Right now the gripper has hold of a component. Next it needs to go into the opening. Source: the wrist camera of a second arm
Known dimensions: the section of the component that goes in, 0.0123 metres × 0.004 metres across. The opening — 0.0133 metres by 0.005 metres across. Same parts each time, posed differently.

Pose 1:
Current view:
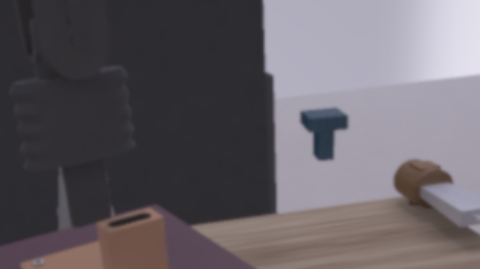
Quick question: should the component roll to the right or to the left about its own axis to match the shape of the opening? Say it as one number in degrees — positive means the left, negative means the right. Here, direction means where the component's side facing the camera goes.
3
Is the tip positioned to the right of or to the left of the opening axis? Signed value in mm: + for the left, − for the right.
10.7
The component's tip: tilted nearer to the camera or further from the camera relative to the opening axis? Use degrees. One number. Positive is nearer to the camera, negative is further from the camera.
0

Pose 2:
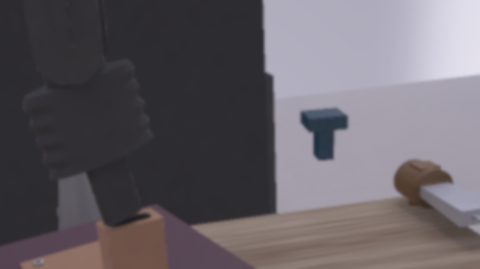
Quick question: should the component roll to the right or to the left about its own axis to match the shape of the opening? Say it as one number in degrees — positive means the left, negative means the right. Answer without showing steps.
5
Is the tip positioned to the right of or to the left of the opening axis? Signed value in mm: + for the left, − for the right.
1.7
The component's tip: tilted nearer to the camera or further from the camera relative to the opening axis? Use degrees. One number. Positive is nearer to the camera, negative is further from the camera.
-3

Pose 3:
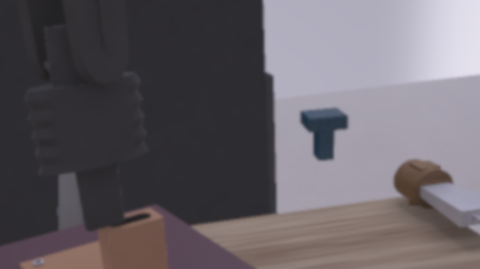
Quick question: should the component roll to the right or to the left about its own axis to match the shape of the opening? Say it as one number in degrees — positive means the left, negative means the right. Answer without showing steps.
1
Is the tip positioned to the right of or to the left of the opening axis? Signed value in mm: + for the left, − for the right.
7.1
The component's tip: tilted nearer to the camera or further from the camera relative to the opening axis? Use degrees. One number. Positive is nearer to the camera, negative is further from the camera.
0
